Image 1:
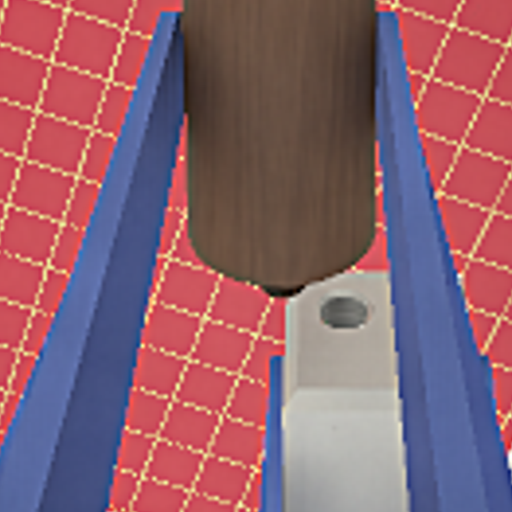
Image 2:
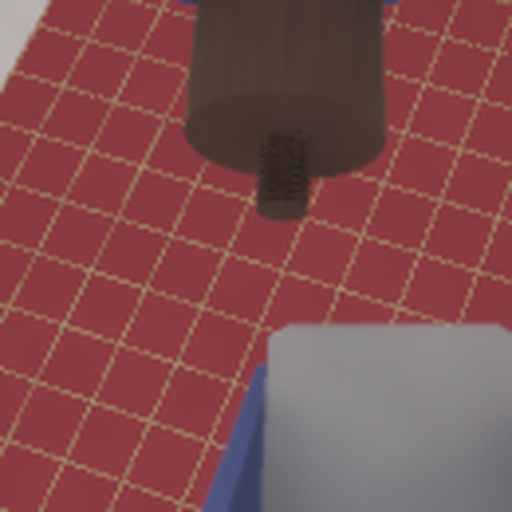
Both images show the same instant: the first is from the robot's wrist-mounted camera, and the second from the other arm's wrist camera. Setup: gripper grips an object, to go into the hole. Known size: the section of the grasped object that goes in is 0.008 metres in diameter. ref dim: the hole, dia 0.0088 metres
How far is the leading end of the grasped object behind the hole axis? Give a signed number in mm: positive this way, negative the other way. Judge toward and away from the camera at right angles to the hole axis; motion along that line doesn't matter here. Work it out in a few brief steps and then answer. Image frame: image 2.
Image 2: tip at (282, 212), hole at (357, 360)
Image 1: tip at (283, 283), hole at (344, 308)
Let g be the gap along the axis, d the offset away from image 2's camera, and s the offset to the right in image 2
s ≈ -12.0 mm
In image 2 it looks 21.4 mm out along the axis: 0.97 g - 0.25 d - 0.01 s = 21.4
In image 1 it looks 3.7 mm out along the axis: 0.76 g + 0.65 d + 0.09 s = 3.7
Solving: g = 18.3 mm, d = -14.1 mm
=> -14.1
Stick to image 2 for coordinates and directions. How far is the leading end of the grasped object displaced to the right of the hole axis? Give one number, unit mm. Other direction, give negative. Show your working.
Tip at (282, 212), hole at (357, 360)
Gap along the axis ≈ 18.4 mm
Pushed straight in, it lands at (277, 333)
Its miss has a component of 81.0 px to the left
Scale that way ≈ 6.76 px/mm
Offset = 81.0 / 6.76 = 12.0 mm
=> -12.0
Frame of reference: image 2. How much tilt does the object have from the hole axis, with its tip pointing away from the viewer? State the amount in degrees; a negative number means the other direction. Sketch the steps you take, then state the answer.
Tip at (282, 212)
30 mm back along its center line: (290, 31)
If it were straight, that would be at (290, 31)
The difference has a component of 0.0 px away from the viewer
At about 3.41 px/mm, that's 0.0 / 3.41 = 0.0 mm
Its rear end leans asin(0.0 / 30) = 0° that way
=> 0
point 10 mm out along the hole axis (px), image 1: (344, 264)
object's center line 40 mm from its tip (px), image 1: (280, 68)
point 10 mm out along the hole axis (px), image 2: (359, 298)
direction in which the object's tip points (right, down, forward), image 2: [0.00, 0.96, -0.29]
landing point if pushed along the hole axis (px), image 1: (284, 370)
